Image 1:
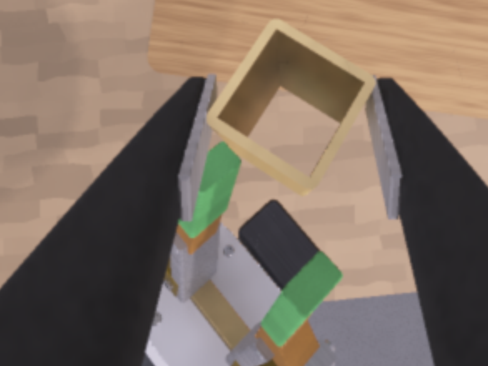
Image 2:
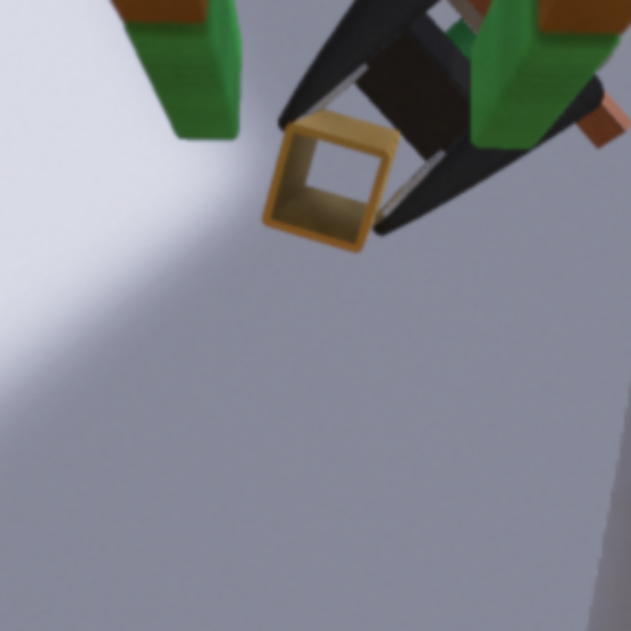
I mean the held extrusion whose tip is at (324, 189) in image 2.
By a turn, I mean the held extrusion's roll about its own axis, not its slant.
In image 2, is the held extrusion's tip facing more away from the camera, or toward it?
Toward

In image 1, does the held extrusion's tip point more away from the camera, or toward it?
Away

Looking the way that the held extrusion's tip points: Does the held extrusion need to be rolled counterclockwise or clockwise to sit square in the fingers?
Counterclockwise

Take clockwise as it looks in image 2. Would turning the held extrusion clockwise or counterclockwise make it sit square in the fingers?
Clockwise
